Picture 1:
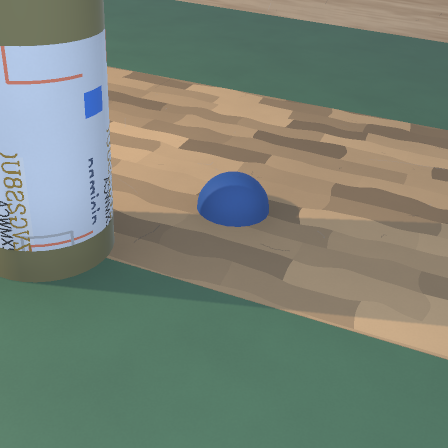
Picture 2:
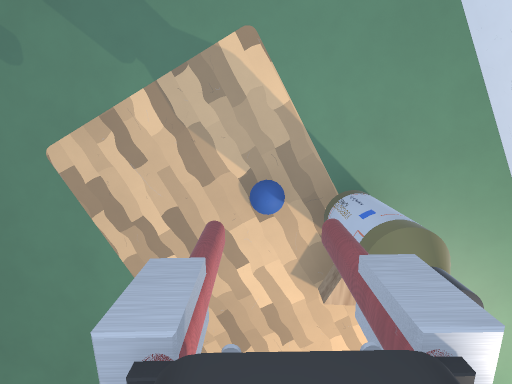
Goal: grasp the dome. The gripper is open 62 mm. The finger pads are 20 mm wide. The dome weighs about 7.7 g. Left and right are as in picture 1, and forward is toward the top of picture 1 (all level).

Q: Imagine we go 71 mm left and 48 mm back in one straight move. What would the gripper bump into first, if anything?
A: The bottle
